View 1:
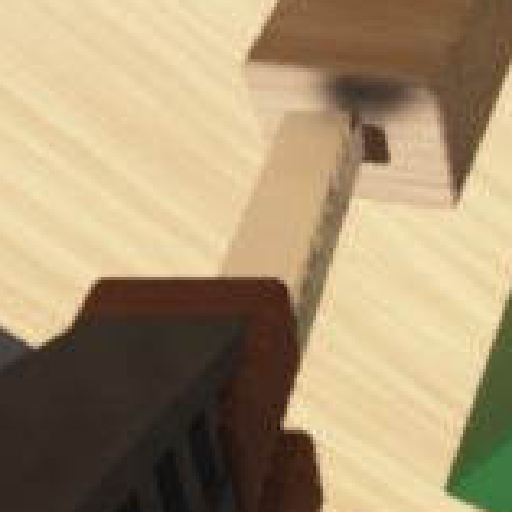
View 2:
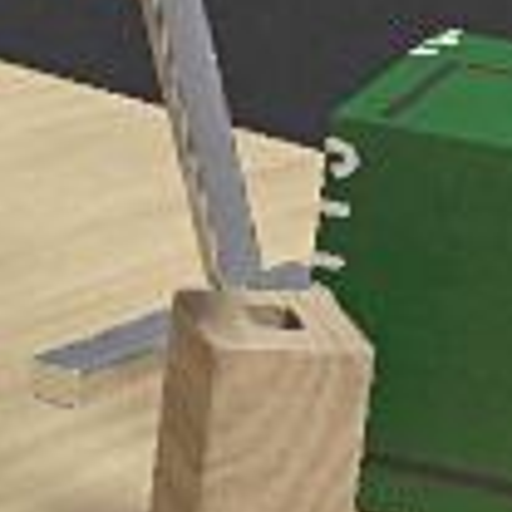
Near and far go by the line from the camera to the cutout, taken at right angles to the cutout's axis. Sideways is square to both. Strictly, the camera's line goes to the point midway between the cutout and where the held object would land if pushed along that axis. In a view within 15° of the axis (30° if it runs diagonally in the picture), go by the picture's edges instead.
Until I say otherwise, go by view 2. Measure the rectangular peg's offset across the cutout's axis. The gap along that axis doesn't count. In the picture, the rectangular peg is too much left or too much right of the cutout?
Too much left
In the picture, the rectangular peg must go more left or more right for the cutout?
More right
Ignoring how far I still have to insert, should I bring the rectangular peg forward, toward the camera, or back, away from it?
I should bring it back.
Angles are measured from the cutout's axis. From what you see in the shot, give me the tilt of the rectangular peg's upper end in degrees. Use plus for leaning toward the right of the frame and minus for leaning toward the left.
-19°
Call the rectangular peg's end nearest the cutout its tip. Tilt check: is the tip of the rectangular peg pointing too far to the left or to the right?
right
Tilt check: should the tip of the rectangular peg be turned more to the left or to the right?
left
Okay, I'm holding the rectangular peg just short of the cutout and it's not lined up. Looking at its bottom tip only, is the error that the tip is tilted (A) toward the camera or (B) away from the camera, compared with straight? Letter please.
A
